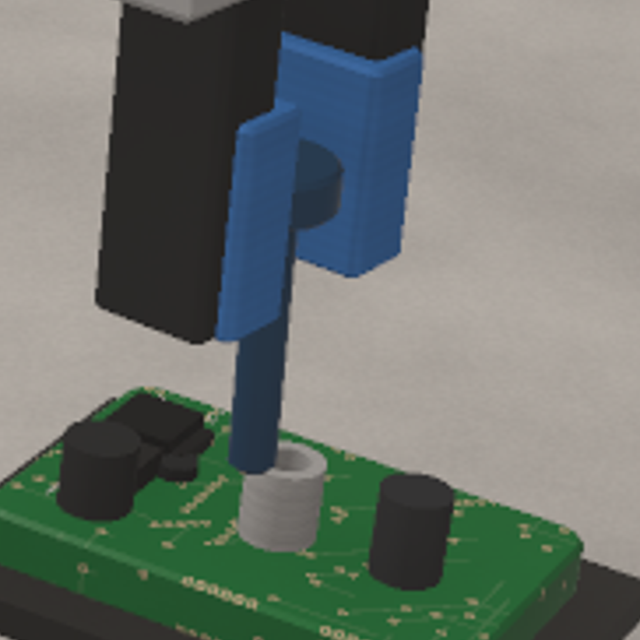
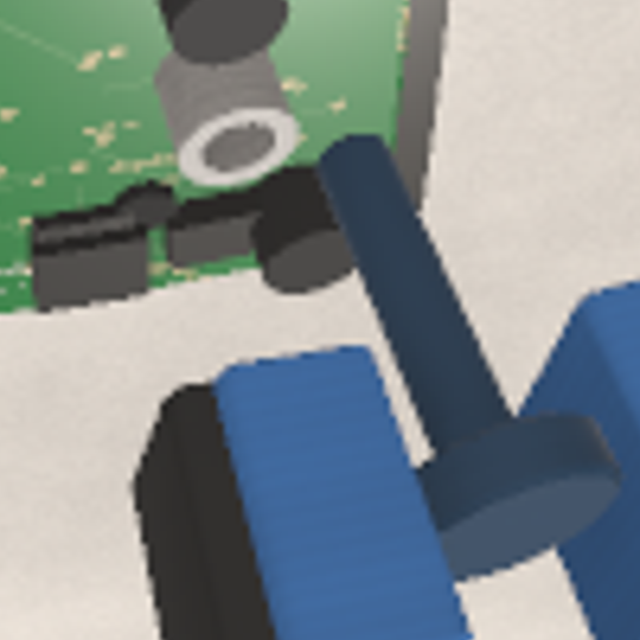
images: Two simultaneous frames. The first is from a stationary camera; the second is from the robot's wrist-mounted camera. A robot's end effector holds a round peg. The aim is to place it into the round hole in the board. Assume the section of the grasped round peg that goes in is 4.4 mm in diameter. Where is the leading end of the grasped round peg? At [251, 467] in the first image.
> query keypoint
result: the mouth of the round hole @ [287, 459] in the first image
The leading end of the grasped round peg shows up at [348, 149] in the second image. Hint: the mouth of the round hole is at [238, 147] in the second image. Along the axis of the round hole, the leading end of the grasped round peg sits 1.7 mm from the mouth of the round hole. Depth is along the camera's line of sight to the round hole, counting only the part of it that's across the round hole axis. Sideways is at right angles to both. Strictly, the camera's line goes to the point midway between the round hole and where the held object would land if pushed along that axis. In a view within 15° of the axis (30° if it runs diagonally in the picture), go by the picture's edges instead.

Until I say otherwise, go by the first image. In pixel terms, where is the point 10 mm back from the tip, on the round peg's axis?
[260, 368]

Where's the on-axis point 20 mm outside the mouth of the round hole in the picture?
[315, 263]

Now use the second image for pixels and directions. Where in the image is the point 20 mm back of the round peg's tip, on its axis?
[453, 390]

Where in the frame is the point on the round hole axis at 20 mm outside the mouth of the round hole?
[319, 388]

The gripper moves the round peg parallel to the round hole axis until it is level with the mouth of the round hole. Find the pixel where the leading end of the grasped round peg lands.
[340, 131]

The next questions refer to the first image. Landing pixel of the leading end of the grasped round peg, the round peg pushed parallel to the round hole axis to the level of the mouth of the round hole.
[249, 483]

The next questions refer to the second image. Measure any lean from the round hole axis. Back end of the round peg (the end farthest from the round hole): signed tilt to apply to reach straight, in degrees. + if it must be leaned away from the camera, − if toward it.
-3°

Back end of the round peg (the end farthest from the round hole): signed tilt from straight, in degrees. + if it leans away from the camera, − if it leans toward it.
3°

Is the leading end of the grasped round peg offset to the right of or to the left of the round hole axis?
Right

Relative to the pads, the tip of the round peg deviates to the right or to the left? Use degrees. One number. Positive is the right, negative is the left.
-2
